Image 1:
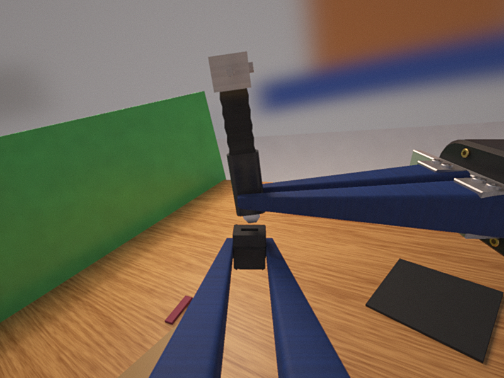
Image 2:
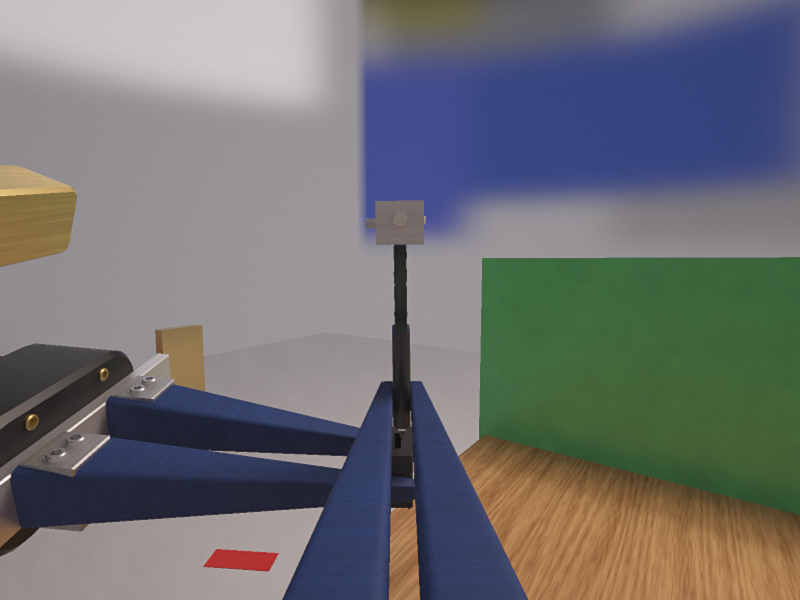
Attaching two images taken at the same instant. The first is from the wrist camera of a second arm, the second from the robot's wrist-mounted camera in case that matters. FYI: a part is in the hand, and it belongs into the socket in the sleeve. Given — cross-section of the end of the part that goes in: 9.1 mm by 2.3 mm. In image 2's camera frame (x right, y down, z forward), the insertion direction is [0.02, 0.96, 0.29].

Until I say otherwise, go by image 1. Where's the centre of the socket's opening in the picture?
[249, 229]
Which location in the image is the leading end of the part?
[252, 222]
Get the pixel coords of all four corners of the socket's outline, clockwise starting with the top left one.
[241, 228], [258, 228], [258, 231], [240, 231]
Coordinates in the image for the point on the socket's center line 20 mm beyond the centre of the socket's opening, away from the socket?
[249, 196]
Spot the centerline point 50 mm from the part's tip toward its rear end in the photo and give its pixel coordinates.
[239, 131]
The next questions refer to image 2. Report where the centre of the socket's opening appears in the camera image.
[397, 440]
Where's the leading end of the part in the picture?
[402, 434]
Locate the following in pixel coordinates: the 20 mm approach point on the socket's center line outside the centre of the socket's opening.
[396, 392]
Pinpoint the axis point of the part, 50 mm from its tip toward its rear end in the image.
[400, 298]
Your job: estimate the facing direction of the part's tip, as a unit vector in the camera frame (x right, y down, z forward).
[0.01, 0.99, 0.16]
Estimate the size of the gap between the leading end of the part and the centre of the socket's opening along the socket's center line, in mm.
3.6 mm
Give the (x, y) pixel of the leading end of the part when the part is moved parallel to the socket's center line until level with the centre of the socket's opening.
[402, 443]
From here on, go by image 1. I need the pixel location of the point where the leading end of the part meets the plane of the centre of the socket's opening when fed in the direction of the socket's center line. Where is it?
[252, 228]
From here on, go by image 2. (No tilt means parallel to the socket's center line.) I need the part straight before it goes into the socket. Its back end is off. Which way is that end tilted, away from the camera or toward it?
Away from the camera.
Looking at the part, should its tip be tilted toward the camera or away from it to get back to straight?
away
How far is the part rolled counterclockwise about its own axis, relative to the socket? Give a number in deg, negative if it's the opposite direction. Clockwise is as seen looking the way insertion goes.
2
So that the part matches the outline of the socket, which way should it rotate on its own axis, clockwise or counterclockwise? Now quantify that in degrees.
clockwise, 2°
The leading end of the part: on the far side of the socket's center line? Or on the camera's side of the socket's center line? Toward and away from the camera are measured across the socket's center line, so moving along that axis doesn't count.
camera's side
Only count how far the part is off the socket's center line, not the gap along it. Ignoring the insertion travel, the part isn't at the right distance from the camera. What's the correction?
Move it farther from the camera.
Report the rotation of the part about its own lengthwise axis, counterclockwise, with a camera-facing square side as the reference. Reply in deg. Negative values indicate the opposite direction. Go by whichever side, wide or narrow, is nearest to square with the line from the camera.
0
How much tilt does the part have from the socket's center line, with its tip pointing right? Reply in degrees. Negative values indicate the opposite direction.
0
